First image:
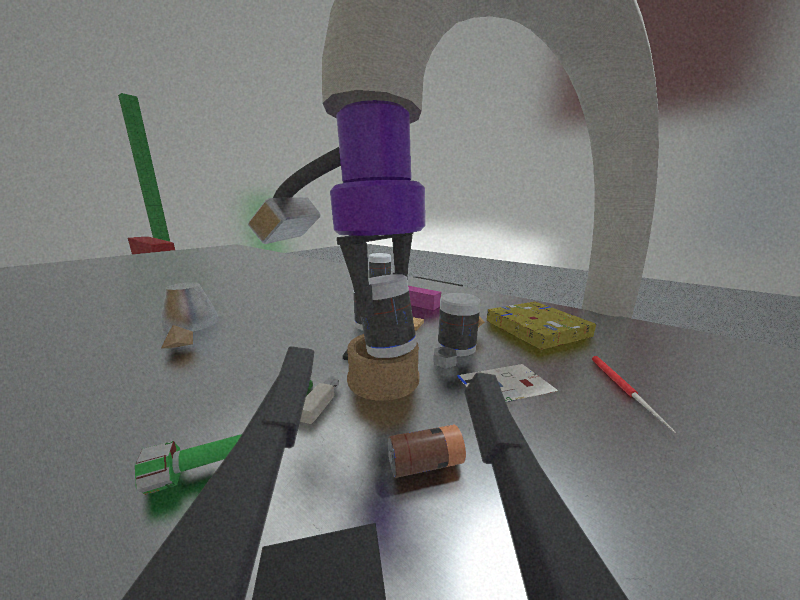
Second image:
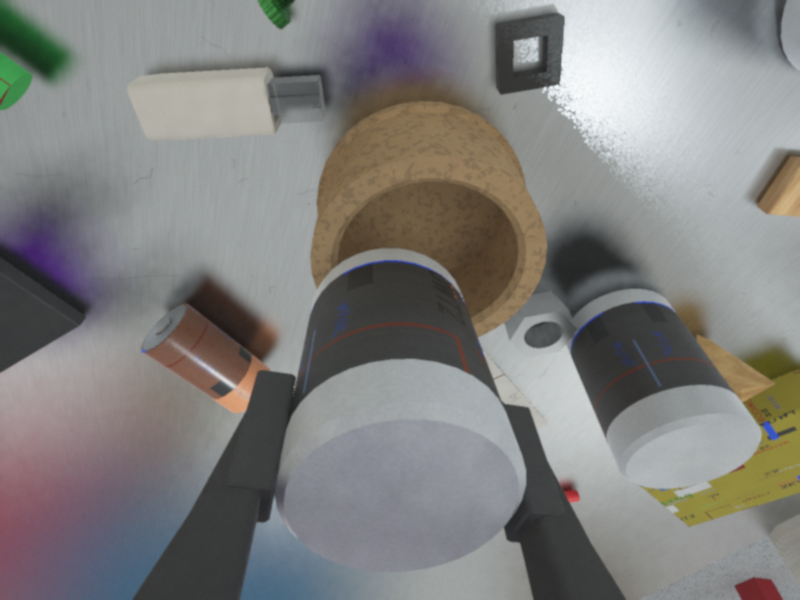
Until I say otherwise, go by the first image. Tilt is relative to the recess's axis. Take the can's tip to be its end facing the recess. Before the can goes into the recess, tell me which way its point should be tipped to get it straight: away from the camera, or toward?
Away

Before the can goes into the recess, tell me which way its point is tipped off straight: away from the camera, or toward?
Toward

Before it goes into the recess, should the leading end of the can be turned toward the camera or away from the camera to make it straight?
away

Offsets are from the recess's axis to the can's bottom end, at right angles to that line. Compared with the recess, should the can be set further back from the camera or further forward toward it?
Further back

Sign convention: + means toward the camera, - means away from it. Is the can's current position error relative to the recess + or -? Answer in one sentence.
The error is +.

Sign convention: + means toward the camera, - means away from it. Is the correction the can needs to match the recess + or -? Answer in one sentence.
The correction is -.

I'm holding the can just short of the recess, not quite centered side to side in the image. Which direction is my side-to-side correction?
Leftward.

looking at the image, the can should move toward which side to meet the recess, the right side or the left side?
the left side

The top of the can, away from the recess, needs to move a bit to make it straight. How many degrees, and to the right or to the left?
9.1° to the right
